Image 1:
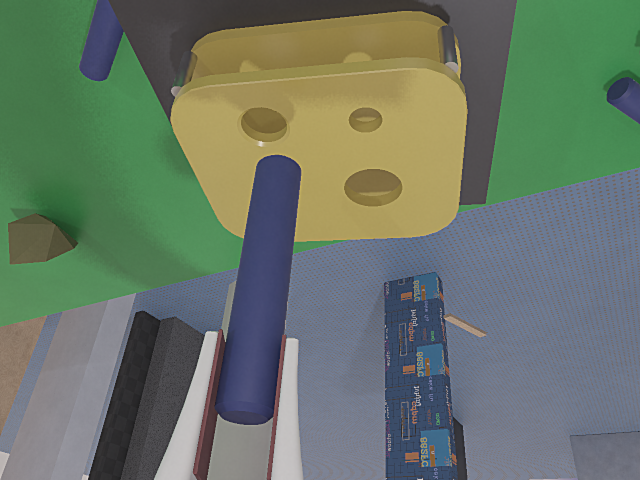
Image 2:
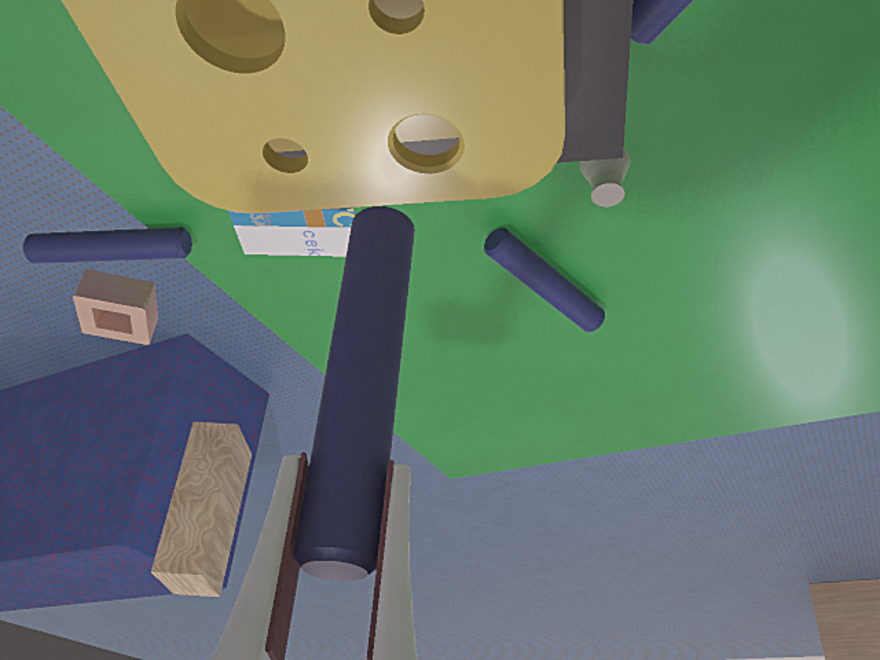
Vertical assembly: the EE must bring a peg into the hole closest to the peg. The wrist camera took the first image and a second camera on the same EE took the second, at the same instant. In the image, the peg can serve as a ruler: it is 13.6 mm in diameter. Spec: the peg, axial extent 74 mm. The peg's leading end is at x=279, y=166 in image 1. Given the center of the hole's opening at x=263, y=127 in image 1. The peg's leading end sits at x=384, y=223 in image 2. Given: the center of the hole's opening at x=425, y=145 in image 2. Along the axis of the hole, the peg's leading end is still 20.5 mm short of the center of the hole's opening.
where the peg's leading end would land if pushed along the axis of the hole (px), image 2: x=393, y=157
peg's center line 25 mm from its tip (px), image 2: x=370, y=317
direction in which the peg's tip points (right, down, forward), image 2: [0.06, -0.82, 0.57]
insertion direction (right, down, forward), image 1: [0.06, -0.82, 0.57]
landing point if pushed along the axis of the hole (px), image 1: x=286, y=119
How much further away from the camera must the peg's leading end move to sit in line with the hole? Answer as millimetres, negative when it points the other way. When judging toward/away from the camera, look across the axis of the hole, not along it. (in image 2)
-5.1
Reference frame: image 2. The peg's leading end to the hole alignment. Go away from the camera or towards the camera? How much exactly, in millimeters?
5.1 mm towards
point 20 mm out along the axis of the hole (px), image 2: x=419, y=209
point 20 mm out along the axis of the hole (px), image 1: x=255, y=173
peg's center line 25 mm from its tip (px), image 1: x=269, y=235
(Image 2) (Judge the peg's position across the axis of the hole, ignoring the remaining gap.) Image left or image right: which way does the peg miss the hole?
Image left
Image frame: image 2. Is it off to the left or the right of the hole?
left
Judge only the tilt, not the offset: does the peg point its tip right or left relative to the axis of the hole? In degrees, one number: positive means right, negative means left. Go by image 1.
0
